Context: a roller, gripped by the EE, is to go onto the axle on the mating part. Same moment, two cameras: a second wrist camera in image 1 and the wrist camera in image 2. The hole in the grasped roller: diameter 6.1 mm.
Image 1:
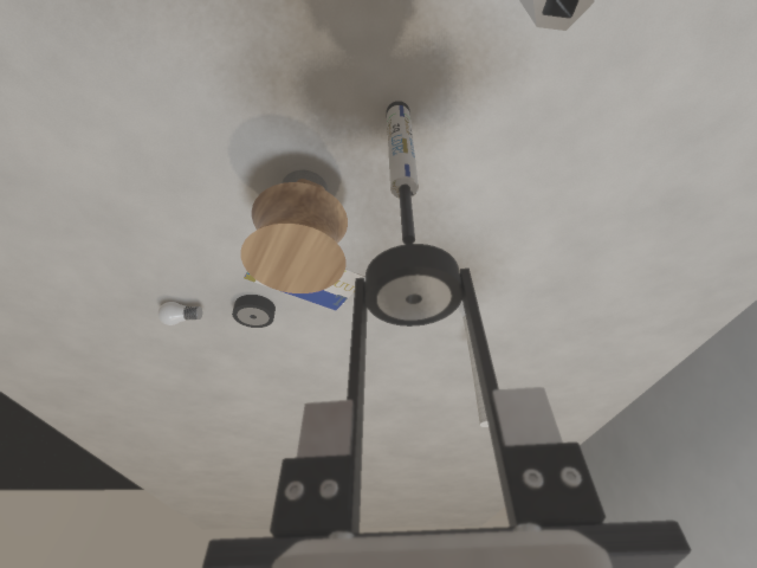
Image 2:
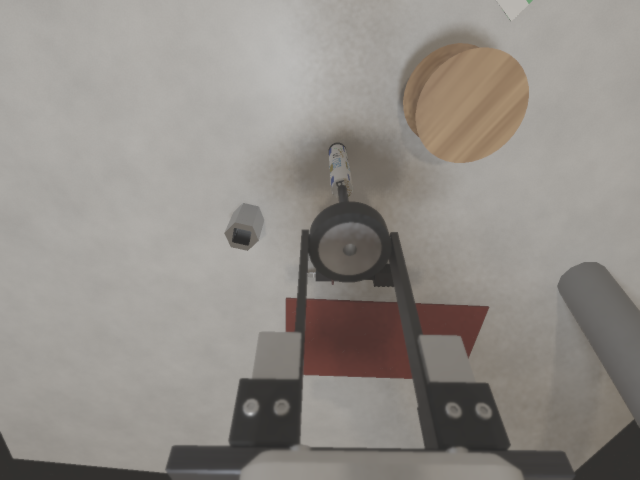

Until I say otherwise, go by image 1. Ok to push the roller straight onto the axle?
Yes. It's lined up and straight, so slide it straight on.
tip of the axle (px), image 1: (408,240)
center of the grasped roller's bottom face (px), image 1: (411,274)
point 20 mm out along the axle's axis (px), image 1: (412,277)
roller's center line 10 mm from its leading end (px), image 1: (413,295)
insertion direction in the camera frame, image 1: [-0.02, -0.77, 0.64]
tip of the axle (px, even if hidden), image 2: (345,216)
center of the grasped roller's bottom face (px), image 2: (348,235)
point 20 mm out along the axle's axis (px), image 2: (348,237)
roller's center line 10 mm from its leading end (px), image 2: (349,247)
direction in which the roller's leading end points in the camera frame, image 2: [0.00, -0.53, 0.85]
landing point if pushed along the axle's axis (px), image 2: (345,216)
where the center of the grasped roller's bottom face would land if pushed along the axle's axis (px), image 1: (408,240)
